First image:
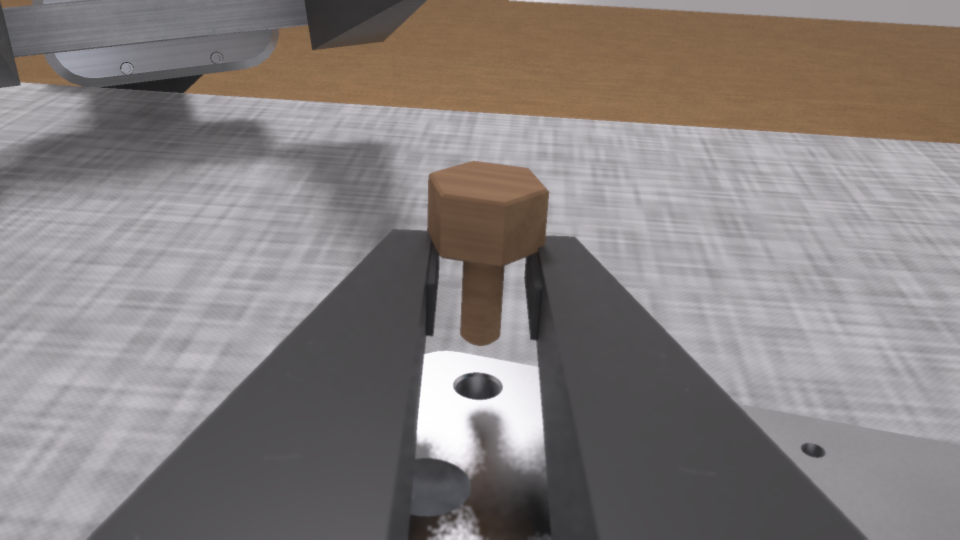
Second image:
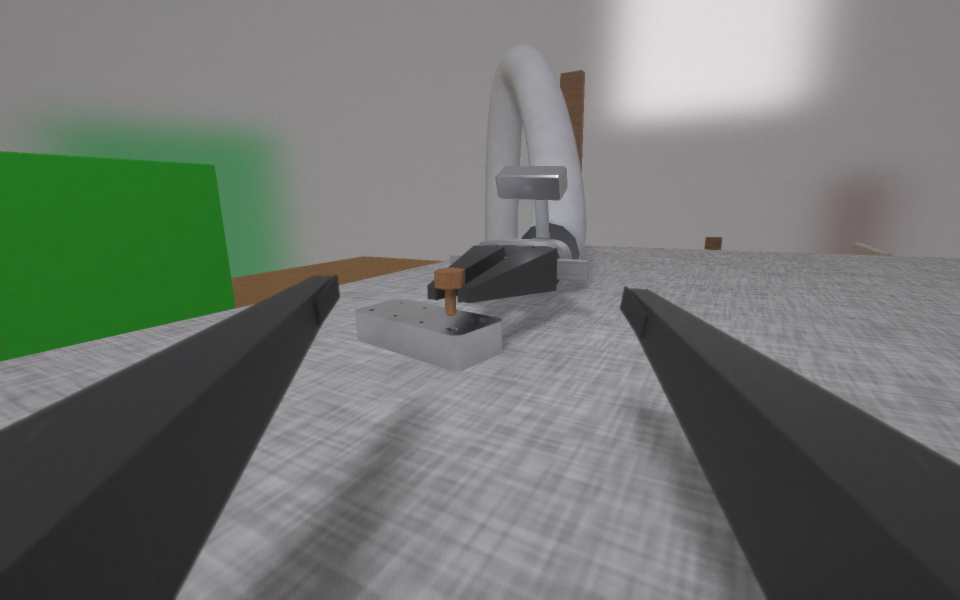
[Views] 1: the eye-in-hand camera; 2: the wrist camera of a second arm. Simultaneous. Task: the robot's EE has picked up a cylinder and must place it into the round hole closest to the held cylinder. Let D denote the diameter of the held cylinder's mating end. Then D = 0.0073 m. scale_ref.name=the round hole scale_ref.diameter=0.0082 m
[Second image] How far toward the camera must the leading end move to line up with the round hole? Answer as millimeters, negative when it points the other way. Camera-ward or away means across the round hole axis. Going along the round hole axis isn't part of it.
0.0
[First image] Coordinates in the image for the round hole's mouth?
[477, 385]
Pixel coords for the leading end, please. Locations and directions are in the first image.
[479, 338]
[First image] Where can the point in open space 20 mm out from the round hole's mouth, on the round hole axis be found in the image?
[482, 290]
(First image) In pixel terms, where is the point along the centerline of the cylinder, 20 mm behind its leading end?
[485, 238]
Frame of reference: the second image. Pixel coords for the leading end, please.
[450, 314]
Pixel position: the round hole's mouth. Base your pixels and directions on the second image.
[451, 329]
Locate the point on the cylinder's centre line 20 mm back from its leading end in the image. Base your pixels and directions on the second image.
[449, 285]
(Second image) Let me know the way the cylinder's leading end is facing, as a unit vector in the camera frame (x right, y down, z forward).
[0.02, 0.97, 0.22]
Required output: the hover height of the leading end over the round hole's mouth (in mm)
10.2
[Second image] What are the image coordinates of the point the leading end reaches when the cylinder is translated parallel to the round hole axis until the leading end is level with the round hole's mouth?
[451, 329]
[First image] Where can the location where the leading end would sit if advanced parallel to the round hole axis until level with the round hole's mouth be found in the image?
[477, 385]
